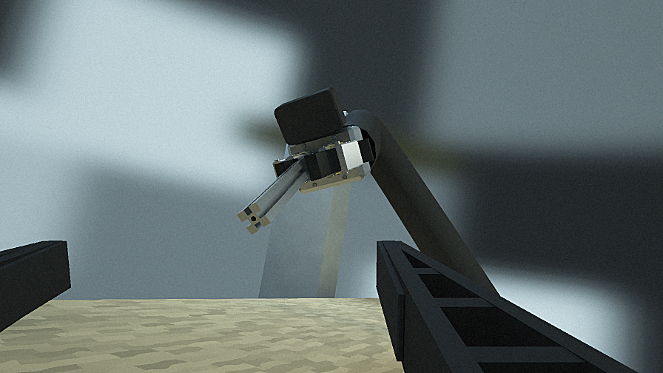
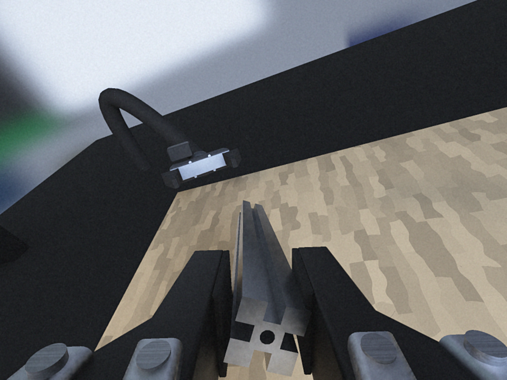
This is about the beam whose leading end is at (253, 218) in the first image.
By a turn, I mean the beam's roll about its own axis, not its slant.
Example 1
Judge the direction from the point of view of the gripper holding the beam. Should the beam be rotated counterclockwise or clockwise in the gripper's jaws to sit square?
counterclockwise
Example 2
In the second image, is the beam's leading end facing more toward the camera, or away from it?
away
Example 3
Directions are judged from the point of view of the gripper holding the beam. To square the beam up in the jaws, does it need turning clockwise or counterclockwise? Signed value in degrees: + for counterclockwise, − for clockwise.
+18
